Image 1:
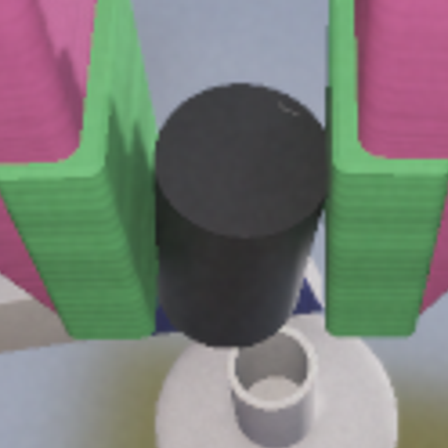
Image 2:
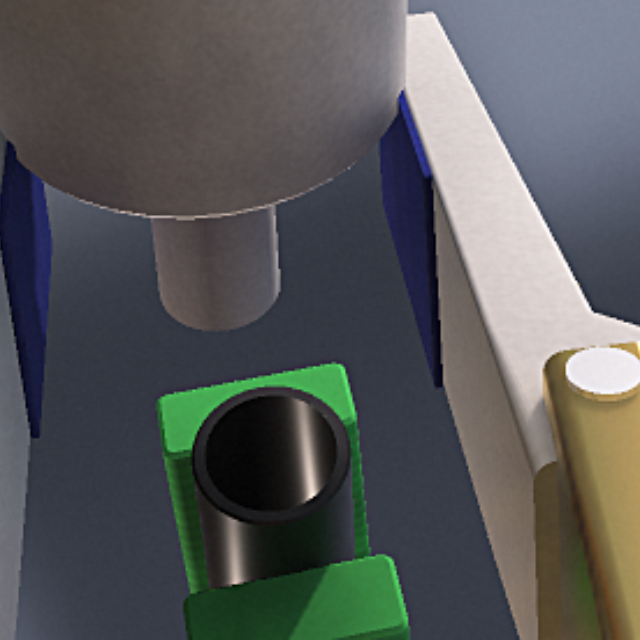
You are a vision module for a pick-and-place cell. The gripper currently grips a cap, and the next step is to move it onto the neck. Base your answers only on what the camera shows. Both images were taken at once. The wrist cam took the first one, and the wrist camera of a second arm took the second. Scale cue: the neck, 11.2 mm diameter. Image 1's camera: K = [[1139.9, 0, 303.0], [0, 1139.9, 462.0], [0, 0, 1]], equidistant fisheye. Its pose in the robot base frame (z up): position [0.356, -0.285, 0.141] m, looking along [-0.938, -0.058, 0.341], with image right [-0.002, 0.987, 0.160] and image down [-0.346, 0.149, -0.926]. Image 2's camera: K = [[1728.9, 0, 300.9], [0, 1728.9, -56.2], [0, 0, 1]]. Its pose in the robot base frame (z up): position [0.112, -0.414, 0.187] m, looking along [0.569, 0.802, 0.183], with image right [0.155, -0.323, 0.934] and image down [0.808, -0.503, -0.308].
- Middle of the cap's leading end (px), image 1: (228, 283)
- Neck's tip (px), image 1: (271, 365)
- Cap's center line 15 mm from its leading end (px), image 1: (235, 221)
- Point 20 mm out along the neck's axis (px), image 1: (266, 306)
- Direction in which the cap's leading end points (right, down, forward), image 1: [-0.11, 0.25, 0.96]
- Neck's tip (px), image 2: (219, 287)
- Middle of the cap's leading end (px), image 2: (270, 451)
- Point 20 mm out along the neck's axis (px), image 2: (233, 431)
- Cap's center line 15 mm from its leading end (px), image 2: (278, 534)
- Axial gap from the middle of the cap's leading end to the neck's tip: 0.0188 m
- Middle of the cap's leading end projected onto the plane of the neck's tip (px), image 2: (260, 315)
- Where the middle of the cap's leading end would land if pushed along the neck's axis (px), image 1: (237, 341)

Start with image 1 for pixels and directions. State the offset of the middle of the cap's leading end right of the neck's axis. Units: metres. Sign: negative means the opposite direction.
-0.0038

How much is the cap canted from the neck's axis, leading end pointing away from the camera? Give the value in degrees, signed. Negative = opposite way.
0

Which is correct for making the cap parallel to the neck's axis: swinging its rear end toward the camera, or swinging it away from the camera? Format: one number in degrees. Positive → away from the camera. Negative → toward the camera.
0

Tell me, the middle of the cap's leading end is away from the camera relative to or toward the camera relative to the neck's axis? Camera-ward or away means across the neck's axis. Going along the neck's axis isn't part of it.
Away
